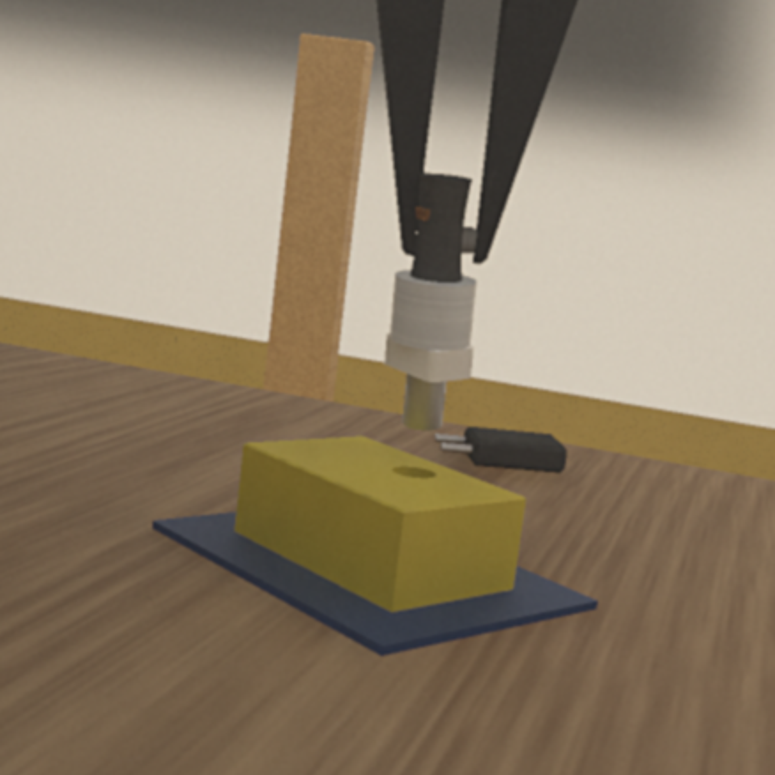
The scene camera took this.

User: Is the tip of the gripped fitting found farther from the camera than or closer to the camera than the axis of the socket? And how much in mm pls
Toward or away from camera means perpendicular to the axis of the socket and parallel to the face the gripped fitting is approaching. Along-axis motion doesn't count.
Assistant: Unclear from this view: somewhere between 22.0 mm farther and 33.0 mm farther. I'd look again from closer, or from another side.
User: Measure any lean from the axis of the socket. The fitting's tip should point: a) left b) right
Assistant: a
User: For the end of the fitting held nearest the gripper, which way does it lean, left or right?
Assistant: left
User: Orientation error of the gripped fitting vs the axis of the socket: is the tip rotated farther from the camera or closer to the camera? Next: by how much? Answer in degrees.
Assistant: farther, 5.8°
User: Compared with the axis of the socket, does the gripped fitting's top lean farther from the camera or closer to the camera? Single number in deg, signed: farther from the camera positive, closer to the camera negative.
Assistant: -5.8
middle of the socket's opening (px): [414, 472]
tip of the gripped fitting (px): [422, 424]
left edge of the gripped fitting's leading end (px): [403, 423]
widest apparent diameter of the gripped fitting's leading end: 38 px
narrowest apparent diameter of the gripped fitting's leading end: 11 px
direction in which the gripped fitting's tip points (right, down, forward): [-0.10, 0.96, 0.28]
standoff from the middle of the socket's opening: 11.0 mm
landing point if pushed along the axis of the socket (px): [418, 455]
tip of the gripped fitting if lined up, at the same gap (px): [418, 440]
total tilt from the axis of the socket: 6.1°
